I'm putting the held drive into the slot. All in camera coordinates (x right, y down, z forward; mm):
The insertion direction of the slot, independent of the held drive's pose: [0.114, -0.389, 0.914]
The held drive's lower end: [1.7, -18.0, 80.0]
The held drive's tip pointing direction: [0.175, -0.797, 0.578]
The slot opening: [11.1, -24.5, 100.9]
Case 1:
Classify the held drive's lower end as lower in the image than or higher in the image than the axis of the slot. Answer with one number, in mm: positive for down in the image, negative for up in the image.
-2.3
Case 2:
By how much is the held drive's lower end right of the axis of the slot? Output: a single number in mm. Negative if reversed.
-6.8
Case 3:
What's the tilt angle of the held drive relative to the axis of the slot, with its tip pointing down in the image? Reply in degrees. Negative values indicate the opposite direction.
-30
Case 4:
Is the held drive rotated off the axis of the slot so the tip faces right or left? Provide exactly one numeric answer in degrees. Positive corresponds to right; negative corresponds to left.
4
